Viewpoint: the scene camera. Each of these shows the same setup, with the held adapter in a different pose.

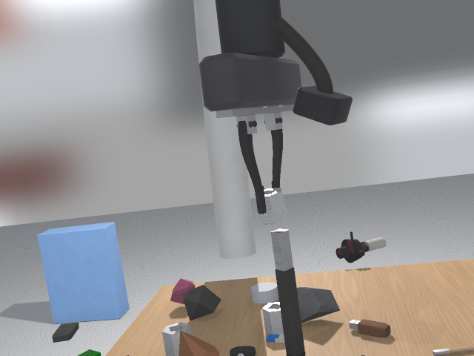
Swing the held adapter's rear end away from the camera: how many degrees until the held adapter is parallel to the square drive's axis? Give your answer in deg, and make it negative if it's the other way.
4
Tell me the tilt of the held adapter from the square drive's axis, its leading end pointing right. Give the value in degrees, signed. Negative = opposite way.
5
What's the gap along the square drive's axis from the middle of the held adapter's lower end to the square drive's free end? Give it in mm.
10.6 mm

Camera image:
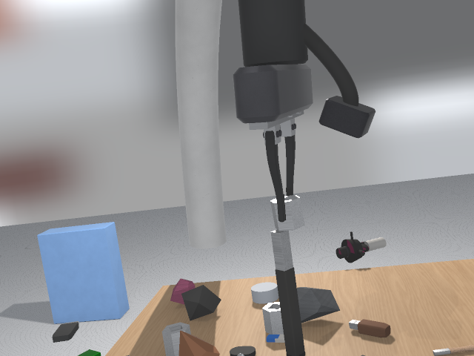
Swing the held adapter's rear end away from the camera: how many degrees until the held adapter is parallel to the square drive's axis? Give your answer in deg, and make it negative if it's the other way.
2
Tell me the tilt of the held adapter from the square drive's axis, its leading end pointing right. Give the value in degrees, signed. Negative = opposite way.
3
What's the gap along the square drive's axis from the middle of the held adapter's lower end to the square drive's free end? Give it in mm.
1.4 mm

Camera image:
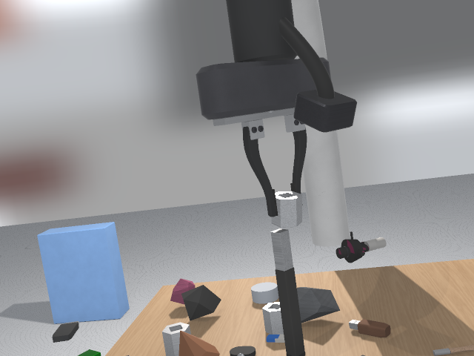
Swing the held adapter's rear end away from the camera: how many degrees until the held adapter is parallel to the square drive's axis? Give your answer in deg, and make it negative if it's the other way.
7
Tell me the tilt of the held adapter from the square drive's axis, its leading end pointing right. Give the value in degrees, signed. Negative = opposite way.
-6
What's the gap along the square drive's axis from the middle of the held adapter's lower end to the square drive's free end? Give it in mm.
5.7 mm

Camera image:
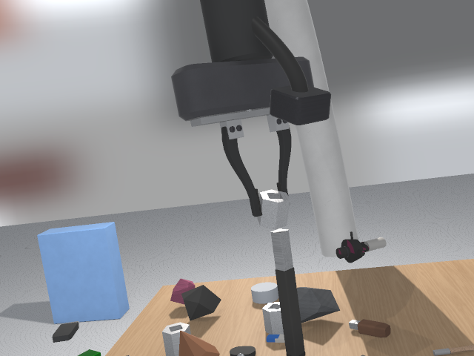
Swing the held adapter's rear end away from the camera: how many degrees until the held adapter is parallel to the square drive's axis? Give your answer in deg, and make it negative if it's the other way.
14
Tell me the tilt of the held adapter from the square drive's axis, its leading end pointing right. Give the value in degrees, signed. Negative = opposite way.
-13
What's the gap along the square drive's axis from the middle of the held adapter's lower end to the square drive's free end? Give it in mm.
8.9 mm

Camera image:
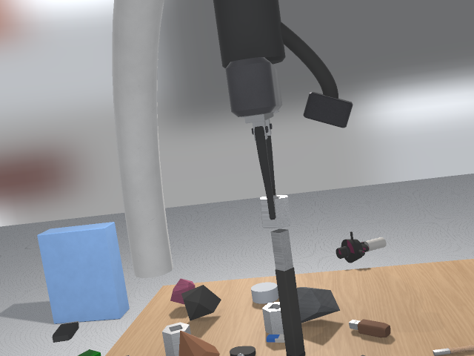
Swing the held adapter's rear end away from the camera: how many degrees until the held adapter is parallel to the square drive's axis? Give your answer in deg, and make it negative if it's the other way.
-2
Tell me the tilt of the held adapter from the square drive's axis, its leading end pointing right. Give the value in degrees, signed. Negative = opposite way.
-3
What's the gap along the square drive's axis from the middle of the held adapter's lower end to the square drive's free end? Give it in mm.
4.8 mm

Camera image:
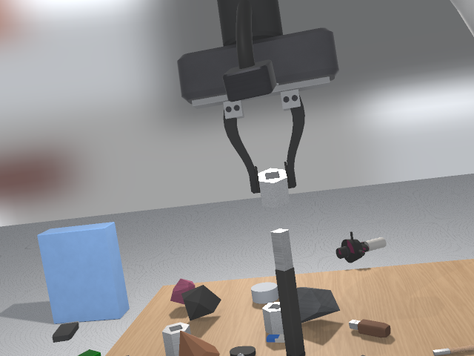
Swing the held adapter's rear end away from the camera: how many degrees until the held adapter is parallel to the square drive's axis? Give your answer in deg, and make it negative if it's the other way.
21
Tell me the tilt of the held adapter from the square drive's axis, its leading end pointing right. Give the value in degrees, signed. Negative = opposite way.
-1
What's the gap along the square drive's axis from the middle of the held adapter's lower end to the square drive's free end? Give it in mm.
28.7 mm

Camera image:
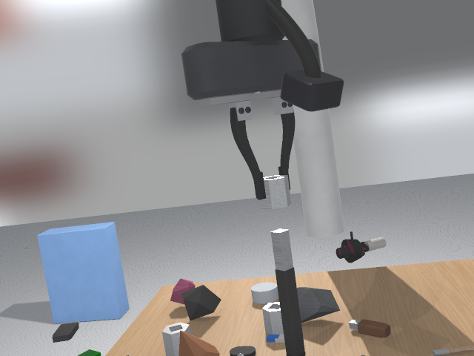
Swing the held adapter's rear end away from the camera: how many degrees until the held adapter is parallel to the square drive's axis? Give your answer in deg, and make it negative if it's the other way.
0
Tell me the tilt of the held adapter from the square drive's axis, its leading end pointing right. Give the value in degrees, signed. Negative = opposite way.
0
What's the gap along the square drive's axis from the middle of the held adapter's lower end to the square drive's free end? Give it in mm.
24.0 mm

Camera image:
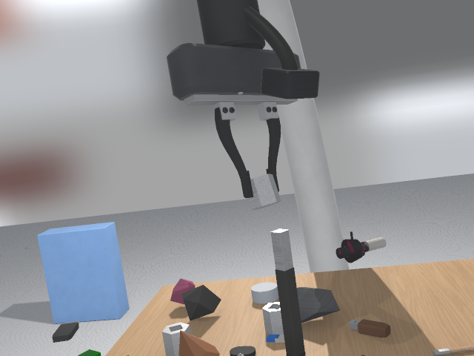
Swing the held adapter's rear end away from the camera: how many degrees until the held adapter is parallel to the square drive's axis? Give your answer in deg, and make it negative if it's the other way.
-14
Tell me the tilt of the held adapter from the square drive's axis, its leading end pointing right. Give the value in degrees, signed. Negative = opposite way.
10
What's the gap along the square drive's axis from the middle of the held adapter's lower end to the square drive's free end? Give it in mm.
25.0 mm
